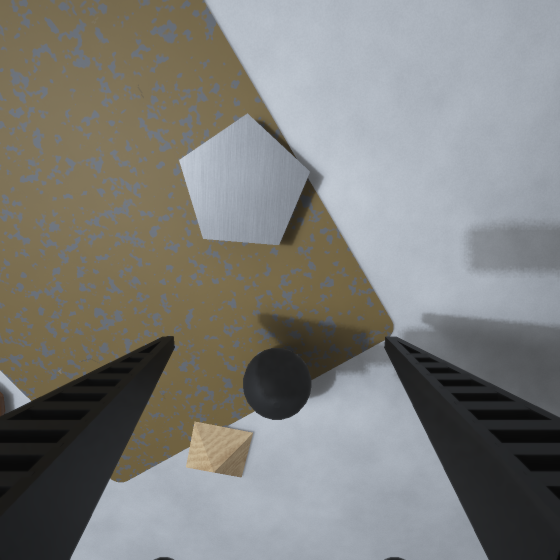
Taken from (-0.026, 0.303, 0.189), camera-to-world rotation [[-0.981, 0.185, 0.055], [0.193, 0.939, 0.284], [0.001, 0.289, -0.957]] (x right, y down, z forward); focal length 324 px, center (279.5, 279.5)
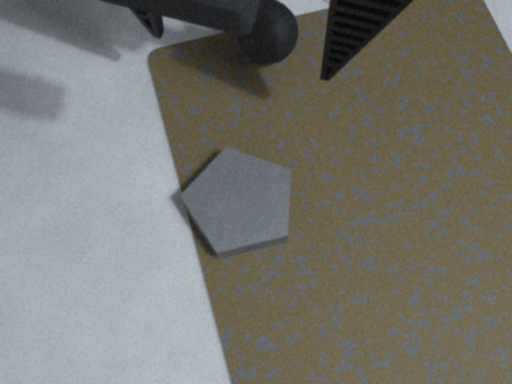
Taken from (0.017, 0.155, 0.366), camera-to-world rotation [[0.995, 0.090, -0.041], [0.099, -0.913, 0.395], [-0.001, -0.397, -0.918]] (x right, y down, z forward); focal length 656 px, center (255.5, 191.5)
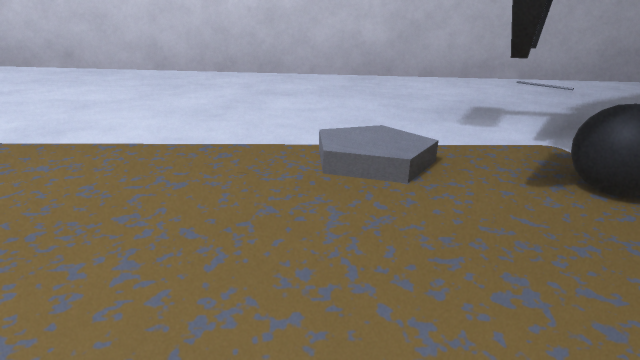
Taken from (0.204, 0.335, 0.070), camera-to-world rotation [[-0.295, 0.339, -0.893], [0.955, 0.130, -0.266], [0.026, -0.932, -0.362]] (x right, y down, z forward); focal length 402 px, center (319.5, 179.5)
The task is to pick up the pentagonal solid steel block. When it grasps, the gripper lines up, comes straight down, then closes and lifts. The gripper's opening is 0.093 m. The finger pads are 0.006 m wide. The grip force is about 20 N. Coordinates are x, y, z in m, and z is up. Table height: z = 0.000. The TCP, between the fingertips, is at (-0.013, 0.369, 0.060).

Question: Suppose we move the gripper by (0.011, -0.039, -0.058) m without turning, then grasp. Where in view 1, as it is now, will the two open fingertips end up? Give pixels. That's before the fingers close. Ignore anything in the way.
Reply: (167, 238) and (327, 238)

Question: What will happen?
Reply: It's held firmly, and lifts cleanly.
